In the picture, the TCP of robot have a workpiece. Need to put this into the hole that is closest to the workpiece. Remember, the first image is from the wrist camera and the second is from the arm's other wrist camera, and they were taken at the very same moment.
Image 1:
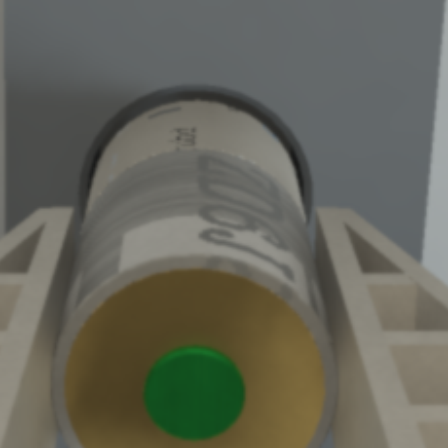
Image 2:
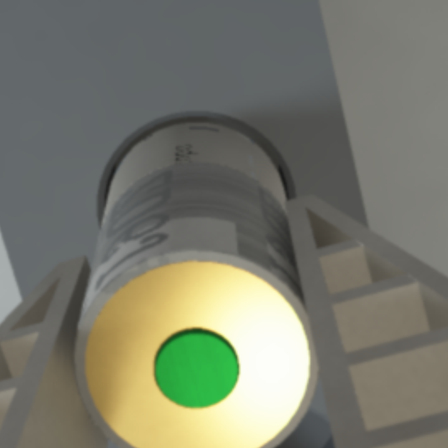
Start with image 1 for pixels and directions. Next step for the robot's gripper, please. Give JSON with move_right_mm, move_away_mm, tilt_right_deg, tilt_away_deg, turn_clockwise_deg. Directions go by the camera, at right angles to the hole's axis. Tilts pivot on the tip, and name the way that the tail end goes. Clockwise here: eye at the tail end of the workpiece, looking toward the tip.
{"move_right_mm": 0.1, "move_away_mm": -0.2, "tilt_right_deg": 0, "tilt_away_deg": 0, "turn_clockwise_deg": 0}
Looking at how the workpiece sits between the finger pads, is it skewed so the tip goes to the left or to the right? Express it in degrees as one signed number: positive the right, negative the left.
0.1
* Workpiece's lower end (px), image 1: (195, 199)
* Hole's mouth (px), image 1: (195, 197)
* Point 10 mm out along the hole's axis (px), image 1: (195, 226)
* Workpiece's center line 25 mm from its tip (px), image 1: (194, 278)
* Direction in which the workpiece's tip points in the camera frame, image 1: [0.00, -0.28, 0.96]
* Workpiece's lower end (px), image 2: (196, 207)
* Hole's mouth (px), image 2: (196, 207)
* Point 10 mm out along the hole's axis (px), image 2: (196, 231)
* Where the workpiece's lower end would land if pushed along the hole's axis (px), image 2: (196, 206)
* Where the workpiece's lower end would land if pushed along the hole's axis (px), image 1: (195, 198)
